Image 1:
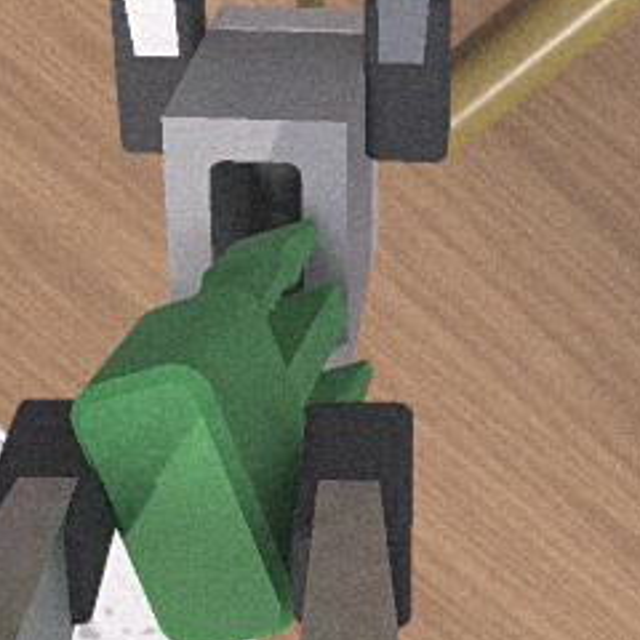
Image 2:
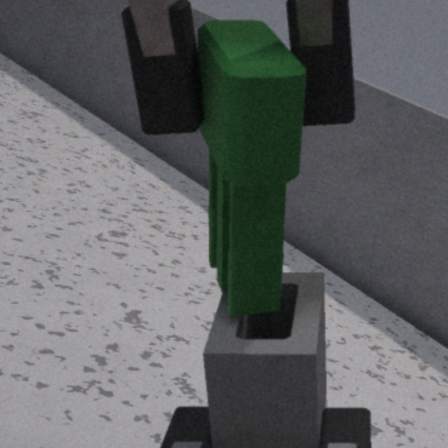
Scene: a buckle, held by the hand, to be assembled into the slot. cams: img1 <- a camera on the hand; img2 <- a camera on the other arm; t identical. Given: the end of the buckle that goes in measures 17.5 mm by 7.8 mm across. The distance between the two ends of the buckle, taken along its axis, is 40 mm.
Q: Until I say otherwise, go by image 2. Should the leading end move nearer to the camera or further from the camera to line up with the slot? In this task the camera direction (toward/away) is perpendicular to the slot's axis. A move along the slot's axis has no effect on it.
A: nearer

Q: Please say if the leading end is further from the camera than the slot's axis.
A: yes

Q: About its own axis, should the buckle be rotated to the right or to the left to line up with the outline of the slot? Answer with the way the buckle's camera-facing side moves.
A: left

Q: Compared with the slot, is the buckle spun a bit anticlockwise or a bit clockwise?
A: anticlockwise

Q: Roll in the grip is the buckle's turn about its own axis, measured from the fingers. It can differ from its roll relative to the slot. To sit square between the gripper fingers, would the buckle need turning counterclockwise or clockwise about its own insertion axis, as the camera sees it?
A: Clockwise

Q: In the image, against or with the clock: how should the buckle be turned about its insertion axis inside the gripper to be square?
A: with the clock

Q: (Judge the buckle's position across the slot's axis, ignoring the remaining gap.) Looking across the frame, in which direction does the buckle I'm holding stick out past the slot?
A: To the left.

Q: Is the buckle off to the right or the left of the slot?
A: It's off to the left.

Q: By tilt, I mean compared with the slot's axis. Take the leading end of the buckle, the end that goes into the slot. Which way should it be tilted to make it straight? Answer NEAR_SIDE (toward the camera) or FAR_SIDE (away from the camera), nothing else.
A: NEAR_SIDE

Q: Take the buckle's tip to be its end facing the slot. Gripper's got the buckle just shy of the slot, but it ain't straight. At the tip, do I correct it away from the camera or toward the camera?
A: Toward

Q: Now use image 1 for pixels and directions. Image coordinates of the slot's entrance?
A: (257, 253)

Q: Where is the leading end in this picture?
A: (304, 308)

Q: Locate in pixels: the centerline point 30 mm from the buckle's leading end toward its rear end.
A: (217, 456)

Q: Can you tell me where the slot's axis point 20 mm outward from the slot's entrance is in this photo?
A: (221, 361)

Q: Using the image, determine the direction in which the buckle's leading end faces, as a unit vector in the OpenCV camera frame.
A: [0.17, -0.28, 0.95]

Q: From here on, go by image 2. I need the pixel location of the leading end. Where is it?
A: (243, 285)

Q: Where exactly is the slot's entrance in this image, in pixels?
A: (268, 309)

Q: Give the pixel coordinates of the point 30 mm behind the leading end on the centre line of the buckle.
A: (247, 109)

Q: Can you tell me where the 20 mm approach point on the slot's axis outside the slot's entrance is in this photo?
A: (261, 190)

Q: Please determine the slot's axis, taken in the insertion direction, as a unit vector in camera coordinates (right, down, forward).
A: [0.00, 0.88, 0.47]

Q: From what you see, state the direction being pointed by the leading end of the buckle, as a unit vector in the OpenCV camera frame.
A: [-0.09, 0.83, 0.55]

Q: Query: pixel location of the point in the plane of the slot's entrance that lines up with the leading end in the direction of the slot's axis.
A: (244, 295)

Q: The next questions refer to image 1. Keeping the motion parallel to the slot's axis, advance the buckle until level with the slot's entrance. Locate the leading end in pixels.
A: (307, 299)
